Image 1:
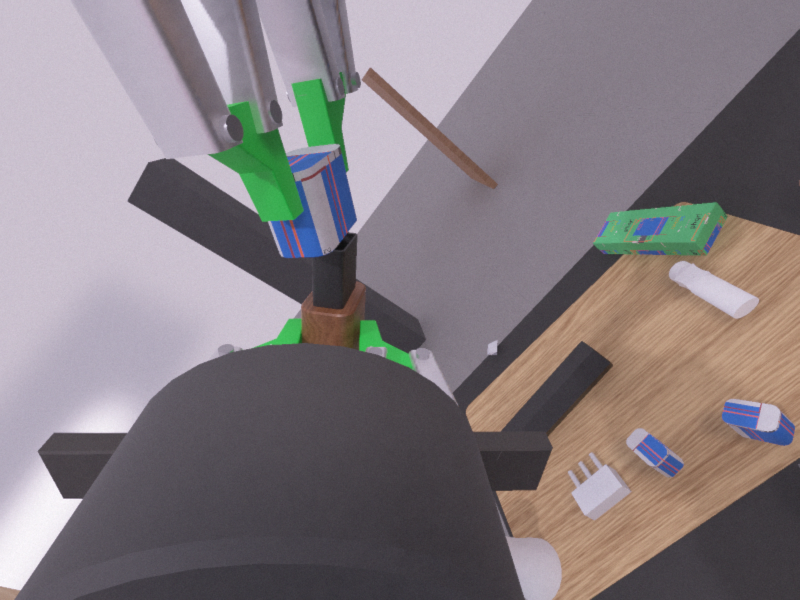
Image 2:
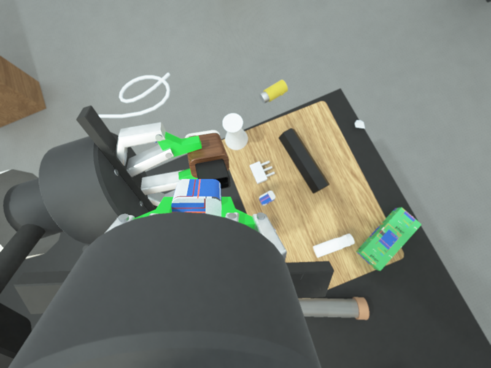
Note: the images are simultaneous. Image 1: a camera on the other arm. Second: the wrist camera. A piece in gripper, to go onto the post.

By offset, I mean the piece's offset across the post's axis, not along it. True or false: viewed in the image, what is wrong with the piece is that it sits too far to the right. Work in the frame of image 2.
False
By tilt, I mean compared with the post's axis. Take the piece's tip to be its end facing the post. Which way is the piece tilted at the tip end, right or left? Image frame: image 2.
Right
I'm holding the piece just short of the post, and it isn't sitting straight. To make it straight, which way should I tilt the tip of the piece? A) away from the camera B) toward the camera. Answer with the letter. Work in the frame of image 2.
B
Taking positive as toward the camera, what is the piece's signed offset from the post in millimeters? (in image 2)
+2.3 mm
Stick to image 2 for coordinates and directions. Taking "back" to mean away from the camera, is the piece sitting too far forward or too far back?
too far forward
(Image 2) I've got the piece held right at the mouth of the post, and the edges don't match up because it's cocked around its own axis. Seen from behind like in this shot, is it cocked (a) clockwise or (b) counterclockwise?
a
